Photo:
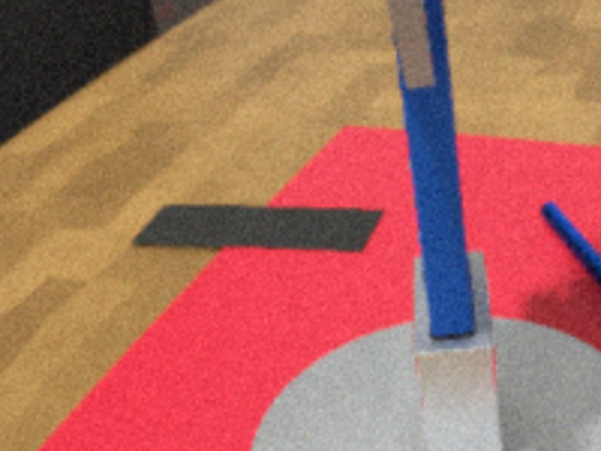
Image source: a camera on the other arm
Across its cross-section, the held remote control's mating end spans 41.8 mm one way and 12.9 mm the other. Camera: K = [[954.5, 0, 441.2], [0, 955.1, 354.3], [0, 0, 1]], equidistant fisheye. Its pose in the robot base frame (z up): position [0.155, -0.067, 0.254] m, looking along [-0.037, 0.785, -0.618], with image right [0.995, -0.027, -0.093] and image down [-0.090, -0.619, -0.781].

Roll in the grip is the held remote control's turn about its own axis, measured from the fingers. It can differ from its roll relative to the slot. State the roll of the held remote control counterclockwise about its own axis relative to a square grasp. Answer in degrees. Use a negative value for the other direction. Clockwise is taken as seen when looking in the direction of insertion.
0
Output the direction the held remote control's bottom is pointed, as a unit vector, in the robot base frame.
[0.00, 0.00, -1.00]
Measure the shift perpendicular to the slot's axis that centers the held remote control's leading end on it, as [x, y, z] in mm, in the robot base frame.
[0.0, 0.0, 0.0]
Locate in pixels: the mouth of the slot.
(451, 298)
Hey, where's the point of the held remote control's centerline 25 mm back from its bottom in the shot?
(443, 227)
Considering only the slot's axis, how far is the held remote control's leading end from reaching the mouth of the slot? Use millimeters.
1 mm
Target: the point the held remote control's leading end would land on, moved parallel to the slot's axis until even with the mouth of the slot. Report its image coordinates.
(451, 298)
